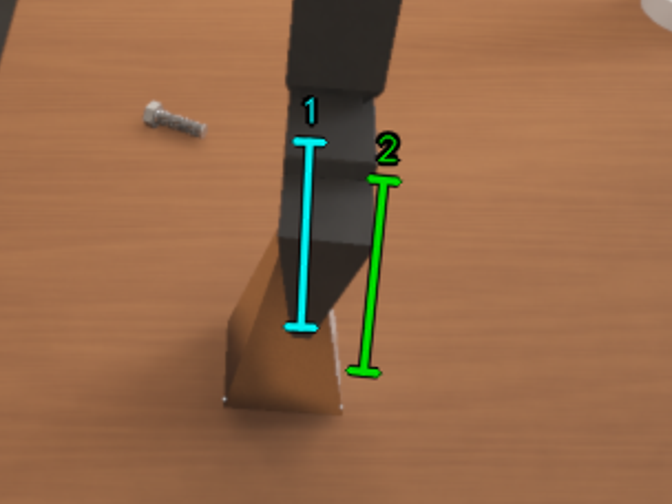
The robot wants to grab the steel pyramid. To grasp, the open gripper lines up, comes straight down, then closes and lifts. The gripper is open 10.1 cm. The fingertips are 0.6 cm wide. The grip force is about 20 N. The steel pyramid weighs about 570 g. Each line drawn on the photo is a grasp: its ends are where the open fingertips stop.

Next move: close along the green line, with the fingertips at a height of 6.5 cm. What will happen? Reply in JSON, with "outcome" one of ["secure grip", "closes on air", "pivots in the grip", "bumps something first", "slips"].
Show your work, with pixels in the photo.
Open fingertips: (363, 371) and (383, 180)
Way in: clear.
Between the pads: nothing. They close 1.5 cm to the side of it.
Answer: {"outcome": "closes on air"}
